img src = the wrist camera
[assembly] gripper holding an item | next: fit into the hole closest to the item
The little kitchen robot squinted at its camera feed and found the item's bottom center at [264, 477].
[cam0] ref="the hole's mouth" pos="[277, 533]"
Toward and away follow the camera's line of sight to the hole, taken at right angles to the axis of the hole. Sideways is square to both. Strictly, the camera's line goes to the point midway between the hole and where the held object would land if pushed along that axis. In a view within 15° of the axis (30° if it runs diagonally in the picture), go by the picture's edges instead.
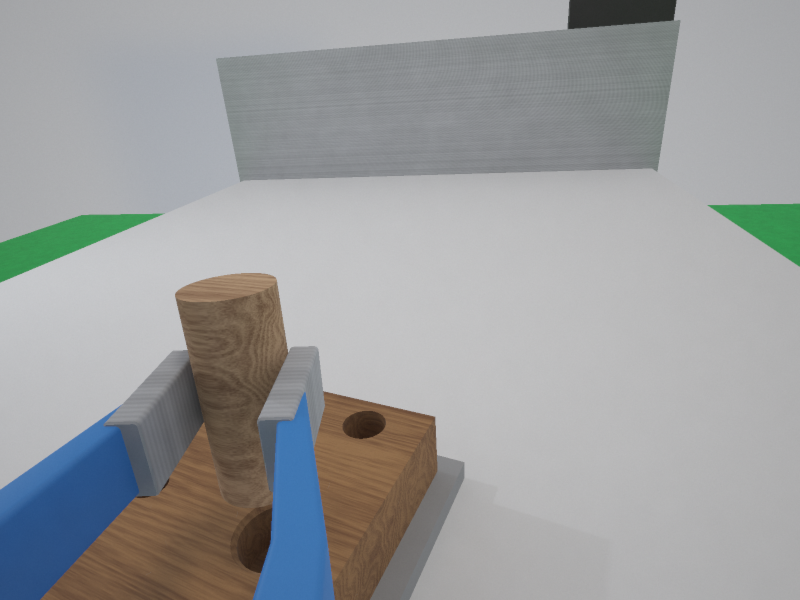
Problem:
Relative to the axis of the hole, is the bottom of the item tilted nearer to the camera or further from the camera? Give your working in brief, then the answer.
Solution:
If it were straight, the item would be seen about 49° from end-on
It's seen about 54° from end-on
Its top leans 54 - 49 = 5° further from the camera, so its bottom points nearer to the camera
Answer: Nearer
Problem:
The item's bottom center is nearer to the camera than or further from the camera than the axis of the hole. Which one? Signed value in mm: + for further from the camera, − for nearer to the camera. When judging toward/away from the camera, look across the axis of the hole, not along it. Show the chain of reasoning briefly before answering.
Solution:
Bottom at [264, 477], hole at [277, 533]
Gap along the axis ≈ 29.0 mm
Pushed straight in, it lands at [277, 534]
Its miss has a component of 0.9 px nearer to the camera
Scale that way ≈ 1.98 px/mm
Offset = 0.9 / 1.98 = 0.5 mm
Answer: -0.5
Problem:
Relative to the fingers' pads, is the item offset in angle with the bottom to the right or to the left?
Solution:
Right
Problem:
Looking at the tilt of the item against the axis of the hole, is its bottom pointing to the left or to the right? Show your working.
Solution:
Bottom at [264, 477]
50 mm back along its center line: [240, 353]
If it were straight, that would be at [236, 360]
The difference has a component of 5.6 px to the right
At about 3.23 px/mm, that's 5.6 / 3.23 = 1.7 mm
Its top leans asin(1.7 / 50) = 2° that way, so its bottom points to the left
Answer: Left
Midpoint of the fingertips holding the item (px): [249, 379]
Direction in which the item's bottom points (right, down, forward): [0.07, 0.94, 0.33]
